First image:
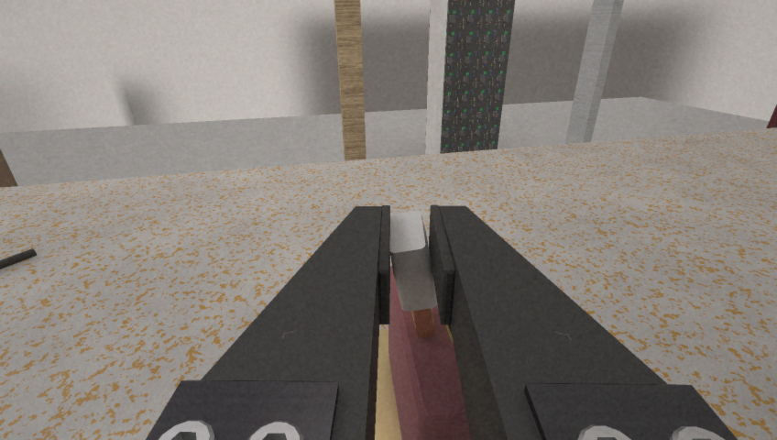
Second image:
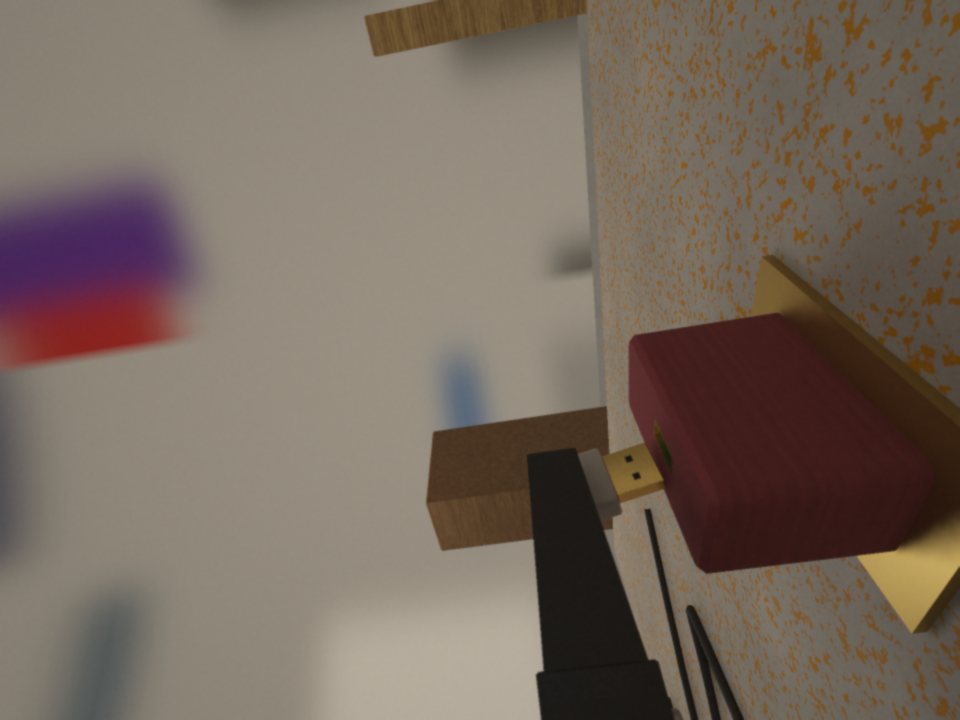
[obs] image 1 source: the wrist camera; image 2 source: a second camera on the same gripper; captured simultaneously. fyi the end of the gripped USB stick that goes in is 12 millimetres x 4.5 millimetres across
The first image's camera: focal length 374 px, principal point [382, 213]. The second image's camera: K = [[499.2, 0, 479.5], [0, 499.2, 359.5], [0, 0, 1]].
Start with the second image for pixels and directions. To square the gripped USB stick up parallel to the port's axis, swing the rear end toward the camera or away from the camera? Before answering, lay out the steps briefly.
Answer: If it were straight, the gripped USB stick would be seen about 77° from end-on
It's seen about 83° from end-on
Its rear end leans 83 - 77 = 6° away from the camera, so its tip points toward the camera
Final answer: toward

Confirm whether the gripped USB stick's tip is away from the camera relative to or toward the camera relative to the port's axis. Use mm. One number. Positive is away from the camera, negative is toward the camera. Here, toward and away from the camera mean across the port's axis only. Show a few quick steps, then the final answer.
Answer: The second image: tip at [655, 464], port at [663, 446]
The first image: tip at [424, 319], port at [456, 324]
Let g be the gap along the axis, d the offset away from the second image's camera, and s the offset downward in the second image
s ≈ 4.1 mm
In the second image it looks 2.8 mm out along the axis: 0.97 g + 0.24 d = 2.8
In the first image it looks -8.3 mm across the axis (right is positive): -0.93 d - 0.36 s = -8.3
Solving: g = 1.1 mm, d = 7.3 mm
Final answer: 7.3

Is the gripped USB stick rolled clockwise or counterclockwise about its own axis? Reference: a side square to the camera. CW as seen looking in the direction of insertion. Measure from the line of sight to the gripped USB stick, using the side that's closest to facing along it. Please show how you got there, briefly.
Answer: Across its tip, its midline runs from [646, 446] to [665, 484]
Square to the camera, that would run from [646, 442] to [665, 487]
So it's rolled about 30° counterclockwise
Final answer: counterclockwise

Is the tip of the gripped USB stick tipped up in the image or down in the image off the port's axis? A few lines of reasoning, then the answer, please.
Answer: Tip at [655, 464]
10 mm back along its center line: [617, 477]
If it were straight, that would be at [616, 470]
The difference has a component of 7.4 px down in the image
At about 4.03 px/mm, that's 7.4 / 4.03 = 1.8 mm
Its rear end leans asin(1.8 / 10) = 10° that way, so its tip points up in the image
Final answer: up

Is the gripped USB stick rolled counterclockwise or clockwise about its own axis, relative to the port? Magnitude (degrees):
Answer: clockwise, 8°

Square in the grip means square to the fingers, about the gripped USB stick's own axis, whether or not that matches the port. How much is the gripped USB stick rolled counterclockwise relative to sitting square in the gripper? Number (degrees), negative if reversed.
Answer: 1
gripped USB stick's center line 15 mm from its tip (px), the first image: [416, 277]
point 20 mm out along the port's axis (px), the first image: [462, 260]
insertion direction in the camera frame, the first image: [0.02, 0.90, 0.44]
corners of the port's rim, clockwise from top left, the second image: [655, 421], [672, 458], [671, 472], [654, 435]
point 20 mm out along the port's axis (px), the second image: [580, 457]
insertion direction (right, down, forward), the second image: [0.99, -0.15, -0.07]
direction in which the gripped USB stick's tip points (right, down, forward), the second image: [0.93, -0.35, -0.12]
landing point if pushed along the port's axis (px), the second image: [659, 464]
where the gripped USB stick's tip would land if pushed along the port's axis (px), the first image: [424, 322]
